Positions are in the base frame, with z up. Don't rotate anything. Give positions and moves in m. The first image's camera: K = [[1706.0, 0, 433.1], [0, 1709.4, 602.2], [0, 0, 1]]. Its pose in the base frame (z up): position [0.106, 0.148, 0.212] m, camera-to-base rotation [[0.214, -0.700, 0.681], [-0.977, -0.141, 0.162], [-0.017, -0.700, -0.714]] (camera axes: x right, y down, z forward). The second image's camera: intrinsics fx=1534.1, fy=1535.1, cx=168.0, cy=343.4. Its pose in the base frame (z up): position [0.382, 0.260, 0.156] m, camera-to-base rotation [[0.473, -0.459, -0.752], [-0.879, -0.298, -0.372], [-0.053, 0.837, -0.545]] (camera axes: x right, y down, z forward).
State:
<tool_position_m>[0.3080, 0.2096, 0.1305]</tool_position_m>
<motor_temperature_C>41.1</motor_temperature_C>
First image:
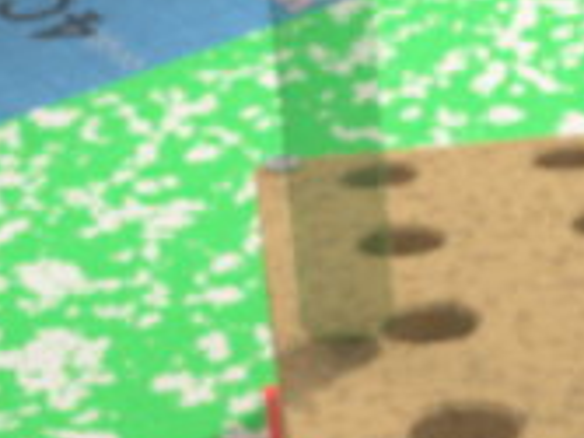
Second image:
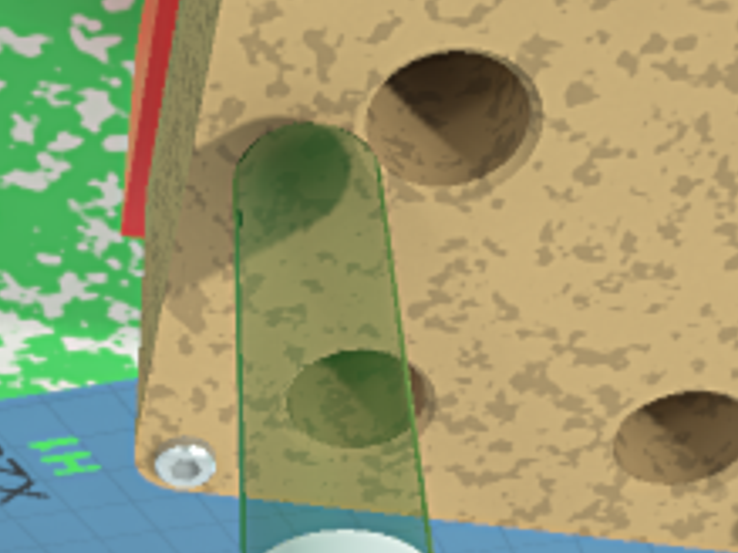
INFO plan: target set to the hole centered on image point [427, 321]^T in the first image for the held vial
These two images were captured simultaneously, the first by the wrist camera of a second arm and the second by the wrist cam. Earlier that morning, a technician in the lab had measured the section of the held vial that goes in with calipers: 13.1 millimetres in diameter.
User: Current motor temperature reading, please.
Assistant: 41.1 C
